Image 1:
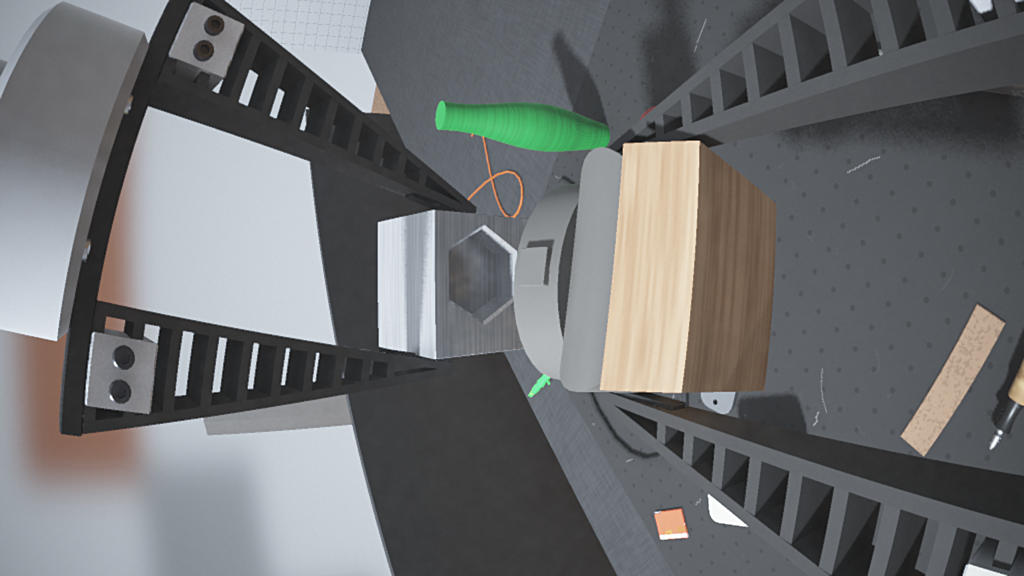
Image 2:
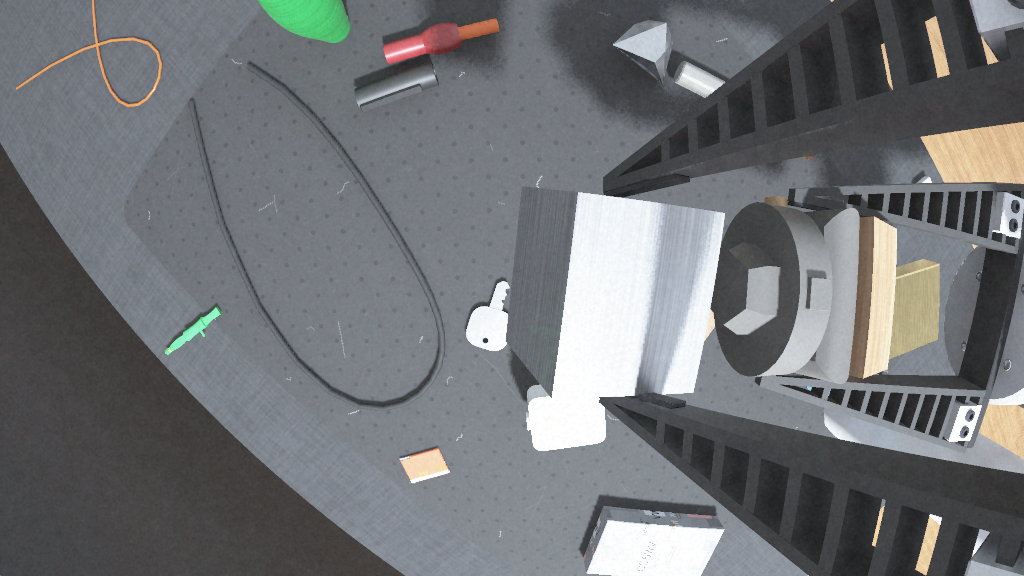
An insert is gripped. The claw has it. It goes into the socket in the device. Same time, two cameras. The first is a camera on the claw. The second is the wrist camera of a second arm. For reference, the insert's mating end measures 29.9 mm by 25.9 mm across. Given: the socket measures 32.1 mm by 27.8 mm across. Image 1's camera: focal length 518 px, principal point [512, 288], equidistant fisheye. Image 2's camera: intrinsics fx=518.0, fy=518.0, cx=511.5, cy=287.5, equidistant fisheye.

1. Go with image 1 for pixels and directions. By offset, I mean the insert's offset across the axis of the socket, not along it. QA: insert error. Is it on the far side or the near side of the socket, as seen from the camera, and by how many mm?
Far side, 3.8 mm

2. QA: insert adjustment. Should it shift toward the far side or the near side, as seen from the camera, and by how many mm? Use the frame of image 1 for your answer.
Near side, 3.8 mm

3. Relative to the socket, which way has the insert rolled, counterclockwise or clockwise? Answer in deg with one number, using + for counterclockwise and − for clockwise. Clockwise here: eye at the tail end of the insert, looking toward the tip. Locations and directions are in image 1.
-10

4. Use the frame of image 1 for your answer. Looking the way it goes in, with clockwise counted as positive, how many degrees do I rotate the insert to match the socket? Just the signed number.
-10

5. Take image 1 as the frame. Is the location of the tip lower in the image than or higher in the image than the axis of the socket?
lower
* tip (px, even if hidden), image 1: [542, 281]
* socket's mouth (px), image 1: [484, 274]
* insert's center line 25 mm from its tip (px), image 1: [604, 281]
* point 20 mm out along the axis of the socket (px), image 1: [523, 274]
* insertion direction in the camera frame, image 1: [-0.65, -0.01, 0.76]
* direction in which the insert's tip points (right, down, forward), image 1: [-0.65, -0.01, 0.76]
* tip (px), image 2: [726, 287]
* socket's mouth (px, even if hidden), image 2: [671, 278]
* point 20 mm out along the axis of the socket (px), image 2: [724, 282]
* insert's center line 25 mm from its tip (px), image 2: [779, 291]
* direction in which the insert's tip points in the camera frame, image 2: [-0.96, -0.05, -0.27]
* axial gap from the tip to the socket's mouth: 24.2 mm
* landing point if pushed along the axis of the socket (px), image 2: [663, 283]
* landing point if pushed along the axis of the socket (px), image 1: [493, 281]
